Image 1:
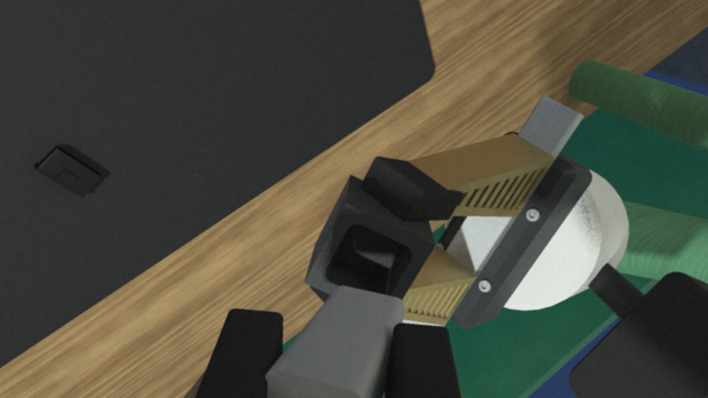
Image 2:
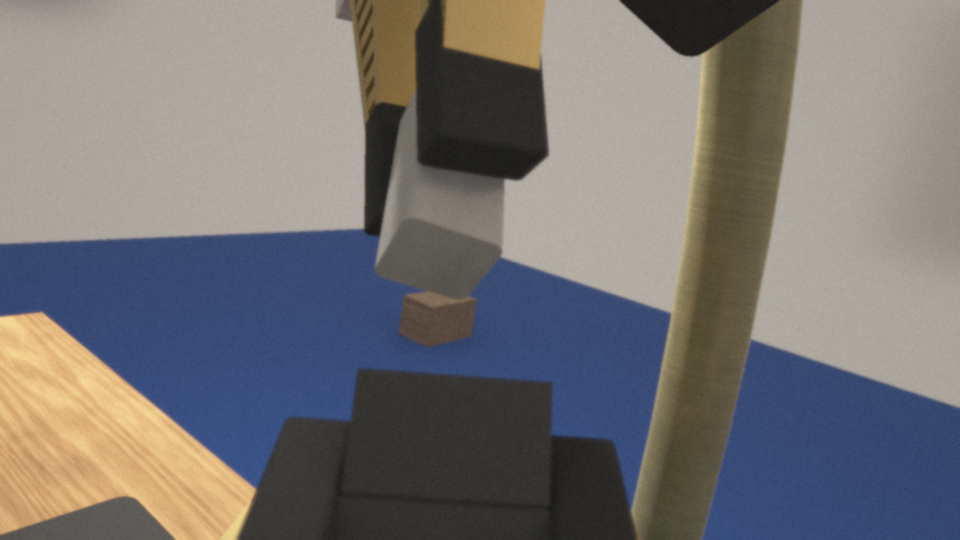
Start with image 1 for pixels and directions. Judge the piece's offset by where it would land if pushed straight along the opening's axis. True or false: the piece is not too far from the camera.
False
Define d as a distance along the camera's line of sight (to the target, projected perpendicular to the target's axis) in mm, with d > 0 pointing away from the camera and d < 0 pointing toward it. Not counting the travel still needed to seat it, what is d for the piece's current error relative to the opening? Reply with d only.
4.5
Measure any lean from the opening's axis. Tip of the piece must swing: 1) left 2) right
1
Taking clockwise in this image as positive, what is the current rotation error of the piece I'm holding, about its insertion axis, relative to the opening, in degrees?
-21°
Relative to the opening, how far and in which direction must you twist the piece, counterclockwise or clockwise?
Twist it 21° clockwise.
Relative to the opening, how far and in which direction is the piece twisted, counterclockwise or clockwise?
It's twisted 21° counterclockwise.
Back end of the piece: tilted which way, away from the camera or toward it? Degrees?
Toward the camera, 6°
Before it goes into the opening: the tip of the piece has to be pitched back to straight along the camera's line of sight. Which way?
Toward the lens
